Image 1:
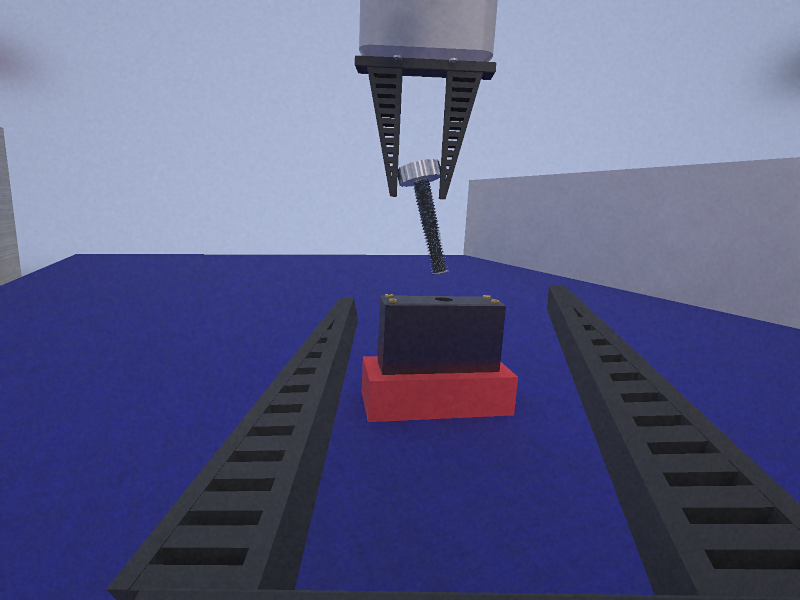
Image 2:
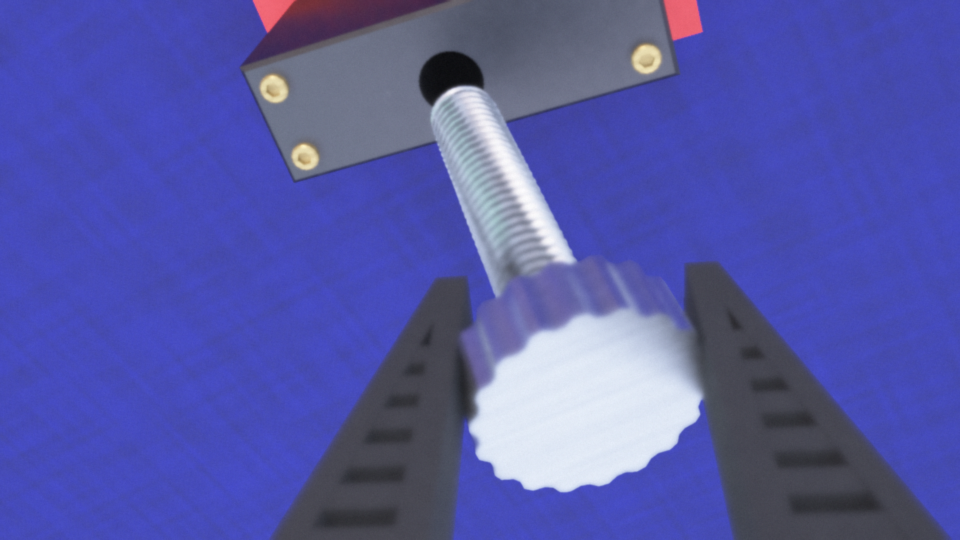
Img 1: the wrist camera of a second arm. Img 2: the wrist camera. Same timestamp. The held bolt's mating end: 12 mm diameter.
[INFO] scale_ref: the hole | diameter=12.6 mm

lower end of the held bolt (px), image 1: (440, 273)
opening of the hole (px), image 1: (443, 299)
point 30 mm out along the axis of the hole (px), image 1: (446, 255)
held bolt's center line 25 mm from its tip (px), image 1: (432, 236)
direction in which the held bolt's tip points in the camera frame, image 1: [0.21, 0.98, 0.06]
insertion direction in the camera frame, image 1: [-0.05, 0.98, 0.19]
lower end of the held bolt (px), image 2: (463, 115)
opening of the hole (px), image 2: (451, 82)
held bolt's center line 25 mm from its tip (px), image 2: (496, 190)
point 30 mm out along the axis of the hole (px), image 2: (436, 147)
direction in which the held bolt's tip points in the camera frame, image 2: [-0.22, -0.59, 0.77]
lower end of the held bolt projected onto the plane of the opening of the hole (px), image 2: (469, 80)
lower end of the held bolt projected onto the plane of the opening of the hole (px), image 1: (438, 299)
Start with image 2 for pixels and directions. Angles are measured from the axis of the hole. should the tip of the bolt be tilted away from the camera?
yes
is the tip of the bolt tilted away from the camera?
no
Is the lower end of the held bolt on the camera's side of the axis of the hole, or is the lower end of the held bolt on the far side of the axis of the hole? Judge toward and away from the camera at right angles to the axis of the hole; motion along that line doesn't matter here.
camera's side
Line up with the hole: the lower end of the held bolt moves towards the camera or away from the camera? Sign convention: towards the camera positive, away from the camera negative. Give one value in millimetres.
-1.4
